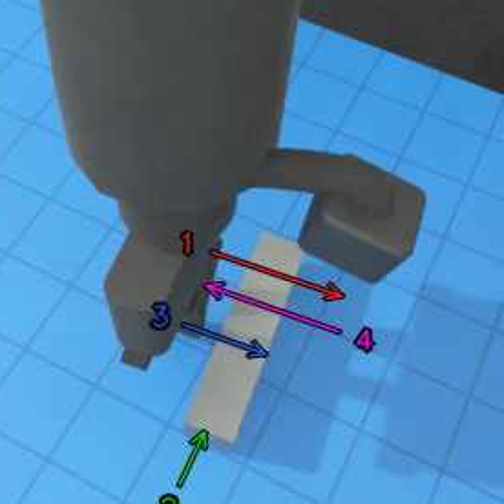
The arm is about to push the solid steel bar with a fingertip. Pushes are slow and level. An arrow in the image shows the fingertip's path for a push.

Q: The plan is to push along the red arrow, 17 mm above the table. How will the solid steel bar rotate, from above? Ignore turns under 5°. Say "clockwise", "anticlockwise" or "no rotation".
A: clockwise
